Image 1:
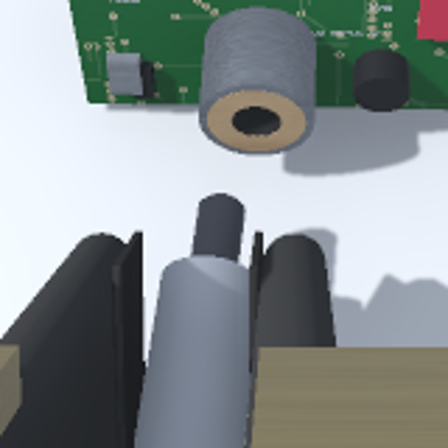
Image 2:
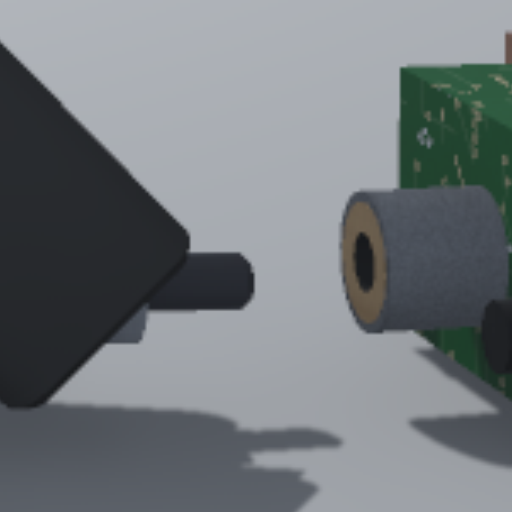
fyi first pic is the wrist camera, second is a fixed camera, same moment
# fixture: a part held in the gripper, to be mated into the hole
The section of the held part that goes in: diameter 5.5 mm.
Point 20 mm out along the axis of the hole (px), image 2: (160, 274)
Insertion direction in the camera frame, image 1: [0.03, -0.82, 0.58]
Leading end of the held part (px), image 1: (222, 202)
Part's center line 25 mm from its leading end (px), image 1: (195, 395)
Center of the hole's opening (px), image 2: (364, 262)
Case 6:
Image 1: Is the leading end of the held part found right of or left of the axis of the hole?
Left
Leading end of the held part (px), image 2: (248, 280)
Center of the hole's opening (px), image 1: (256, 121)
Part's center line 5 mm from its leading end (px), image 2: (196, 281)
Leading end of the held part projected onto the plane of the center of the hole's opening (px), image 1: (227, 131)
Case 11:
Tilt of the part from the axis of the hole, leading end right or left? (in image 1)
Right
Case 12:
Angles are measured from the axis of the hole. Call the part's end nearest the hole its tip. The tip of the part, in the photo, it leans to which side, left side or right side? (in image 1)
right
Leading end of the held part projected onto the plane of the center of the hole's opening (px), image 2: (351, 274)
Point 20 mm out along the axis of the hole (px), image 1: (249, 265)
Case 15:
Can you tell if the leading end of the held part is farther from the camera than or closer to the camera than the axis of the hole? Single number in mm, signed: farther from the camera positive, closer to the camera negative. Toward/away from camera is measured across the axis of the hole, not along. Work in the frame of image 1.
2.3
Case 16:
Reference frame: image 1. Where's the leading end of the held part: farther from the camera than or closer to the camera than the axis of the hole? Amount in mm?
Farther, 2.3 mm
